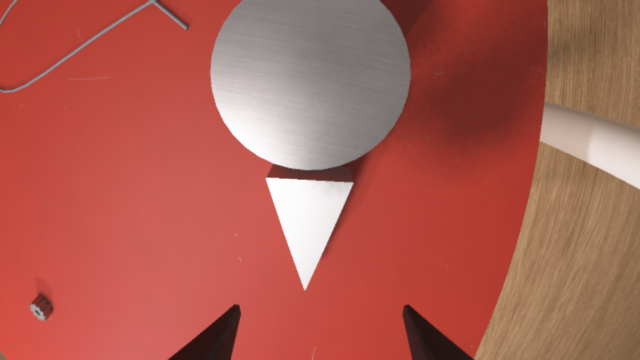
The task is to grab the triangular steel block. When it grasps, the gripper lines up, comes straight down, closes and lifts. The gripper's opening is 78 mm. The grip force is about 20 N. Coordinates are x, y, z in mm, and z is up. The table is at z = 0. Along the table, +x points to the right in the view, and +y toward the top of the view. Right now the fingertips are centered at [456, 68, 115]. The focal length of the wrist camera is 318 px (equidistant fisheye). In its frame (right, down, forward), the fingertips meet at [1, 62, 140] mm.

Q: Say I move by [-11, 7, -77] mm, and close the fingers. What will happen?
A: The fingers miss it, and close on air.
